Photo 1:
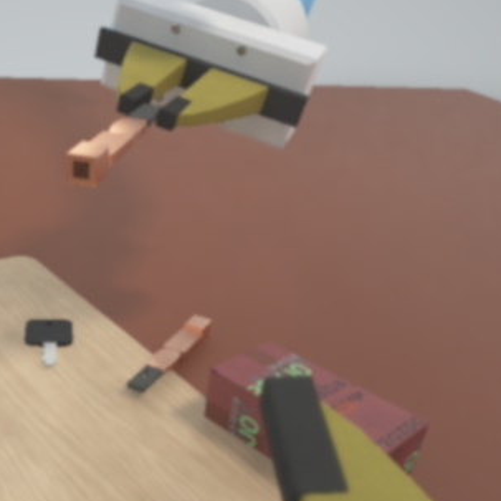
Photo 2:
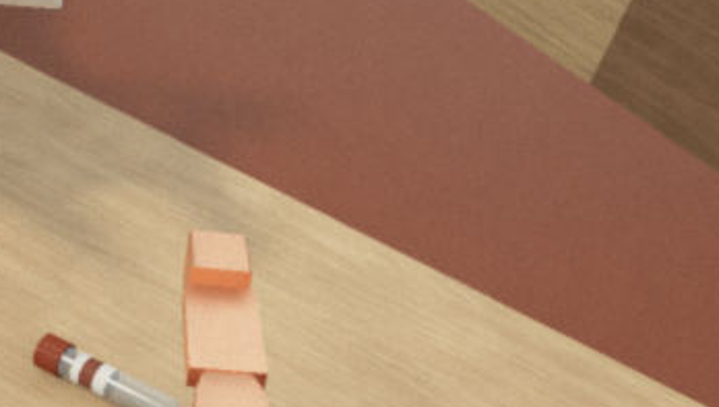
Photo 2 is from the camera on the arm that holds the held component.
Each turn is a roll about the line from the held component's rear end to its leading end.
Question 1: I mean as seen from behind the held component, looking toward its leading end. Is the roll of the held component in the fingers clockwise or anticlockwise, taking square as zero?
clockwise
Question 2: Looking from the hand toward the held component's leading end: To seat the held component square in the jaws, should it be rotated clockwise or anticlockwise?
anticlockwise
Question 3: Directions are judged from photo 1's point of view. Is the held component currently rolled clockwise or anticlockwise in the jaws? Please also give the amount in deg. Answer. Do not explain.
anticlockwise, 12°
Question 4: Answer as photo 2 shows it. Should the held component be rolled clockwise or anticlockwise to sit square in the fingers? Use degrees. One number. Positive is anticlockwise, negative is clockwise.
12
